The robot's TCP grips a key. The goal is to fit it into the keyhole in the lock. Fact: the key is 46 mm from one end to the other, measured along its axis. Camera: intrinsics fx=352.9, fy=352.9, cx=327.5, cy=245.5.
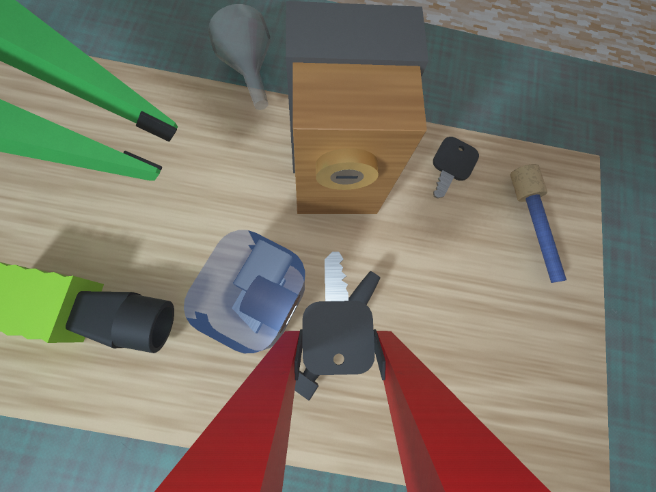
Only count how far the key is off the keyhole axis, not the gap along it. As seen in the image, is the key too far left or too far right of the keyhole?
Too far left
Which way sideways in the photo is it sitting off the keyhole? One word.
left
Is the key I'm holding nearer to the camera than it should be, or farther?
It's nearer than it should be.
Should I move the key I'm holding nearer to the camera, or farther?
I should move it farther.
